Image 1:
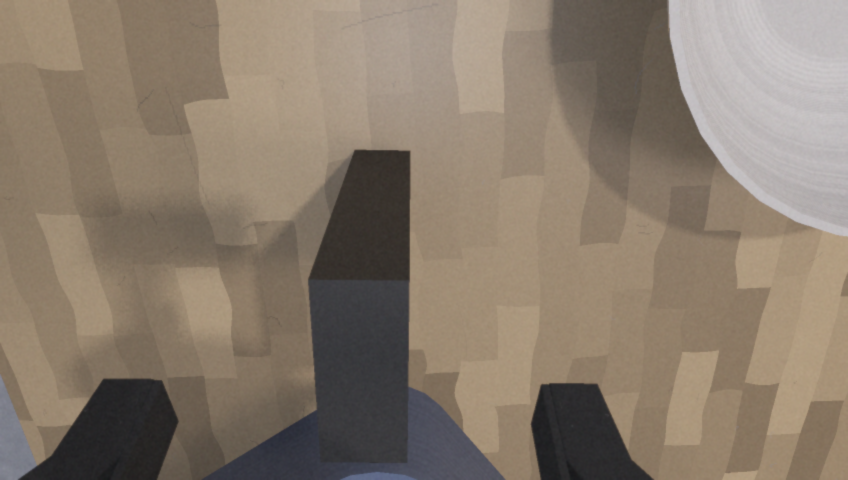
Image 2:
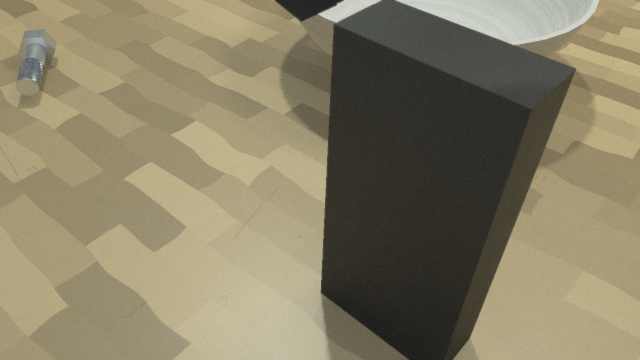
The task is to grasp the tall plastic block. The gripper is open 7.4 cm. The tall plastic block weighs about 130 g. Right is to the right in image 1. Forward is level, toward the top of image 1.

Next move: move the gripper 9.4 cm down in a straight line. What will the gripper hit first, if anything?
The tall plastic block
